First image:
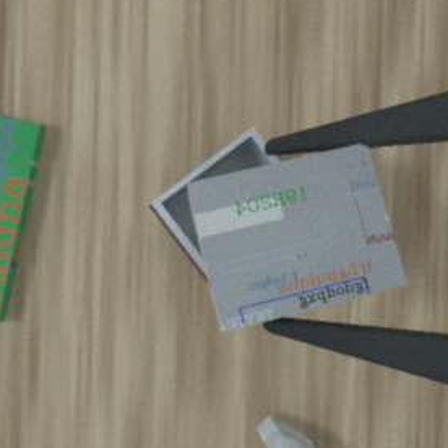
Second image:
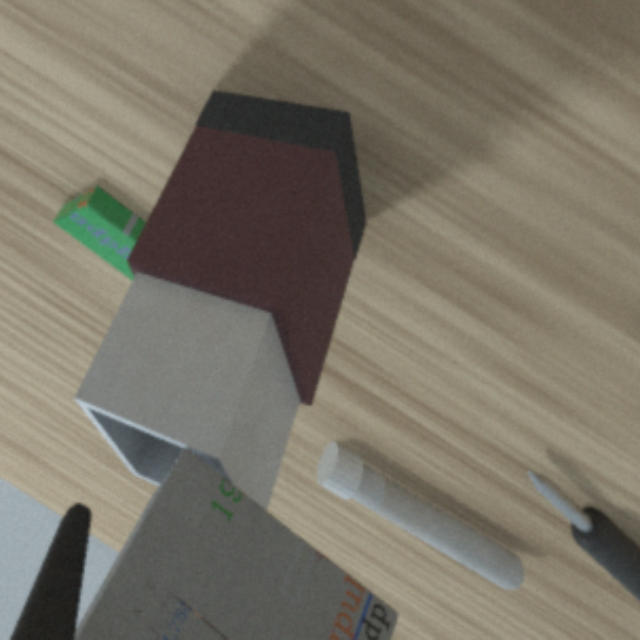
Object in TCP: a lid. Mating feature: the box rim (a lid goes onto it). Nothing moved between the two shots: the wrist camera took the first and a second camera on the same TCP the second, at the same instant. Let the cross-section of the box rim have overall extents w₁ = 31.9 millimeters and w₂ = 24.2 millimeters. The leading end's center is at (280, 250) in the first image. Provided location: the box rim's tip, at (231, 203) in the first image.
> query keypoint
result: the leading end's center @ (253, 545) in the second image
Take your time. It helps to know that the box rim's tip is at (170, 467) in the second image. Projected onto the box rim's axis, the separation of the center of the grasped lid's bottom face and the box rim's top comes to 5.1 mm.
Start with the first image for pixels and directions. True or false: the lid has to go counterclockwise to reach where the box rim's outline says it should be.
True.

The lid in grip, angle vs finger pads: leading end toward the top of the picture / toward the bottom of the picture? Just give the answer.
down

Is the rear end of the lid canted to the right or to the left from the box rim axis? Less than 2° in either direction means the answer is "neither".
neither

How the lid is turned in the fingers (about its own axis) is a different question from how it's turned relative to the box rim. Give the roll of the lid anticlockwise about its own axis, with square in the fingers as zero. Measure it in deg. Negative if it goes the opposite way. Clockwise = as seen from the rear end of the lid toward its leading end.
14

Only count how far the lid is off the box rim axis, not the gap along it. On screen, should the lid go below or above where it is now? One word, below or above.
above

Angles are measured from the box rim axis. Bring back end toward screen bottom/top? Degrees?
Toward screen bottom, 9°

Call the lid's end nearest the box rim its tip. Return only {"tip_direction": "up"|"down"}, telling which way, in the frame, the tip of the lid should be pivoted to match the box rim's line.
{"tip_direction": "up"}
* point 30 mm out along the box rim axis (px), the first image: (240, 195)
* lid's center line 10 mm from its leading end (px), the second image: (218, 622)
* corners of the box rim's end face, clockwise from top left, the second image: (73, 397), (219, 459), (260, 532), (133, 474)
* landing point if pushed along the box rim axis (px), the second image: (265, 506)
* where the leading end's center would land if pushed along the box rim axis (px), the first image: (277, 250)

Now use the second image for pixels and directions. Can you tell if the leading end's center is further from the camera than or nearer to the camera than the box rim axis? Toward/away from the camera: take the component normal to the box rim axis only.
nearer

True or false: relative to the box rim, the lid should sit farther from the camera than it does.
True
